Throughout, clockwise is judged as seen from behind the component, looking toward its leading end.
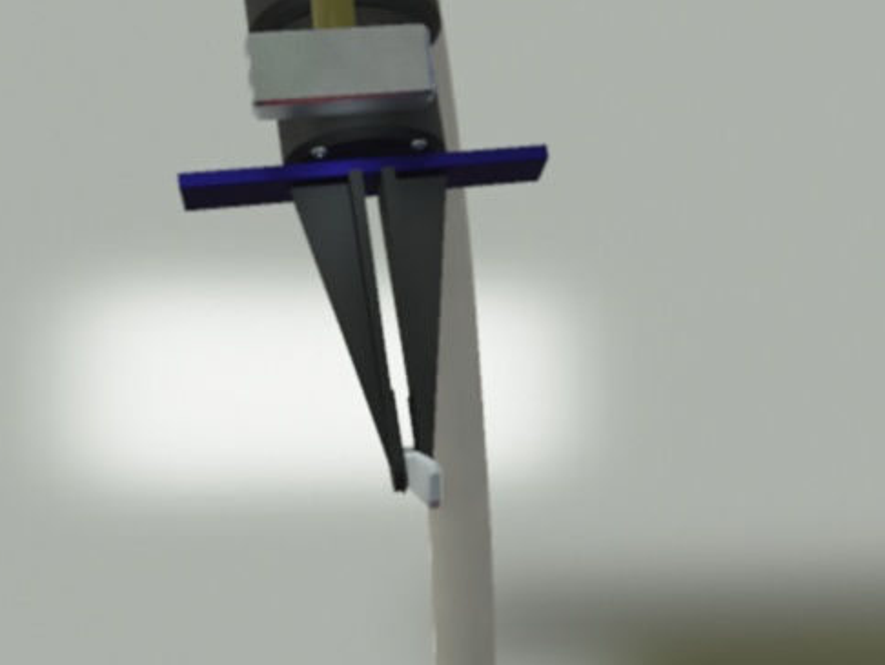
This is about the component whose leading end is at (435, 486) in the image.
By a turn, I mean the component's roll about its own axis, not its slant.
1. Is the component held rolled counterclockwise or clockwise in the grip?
counterclockwise
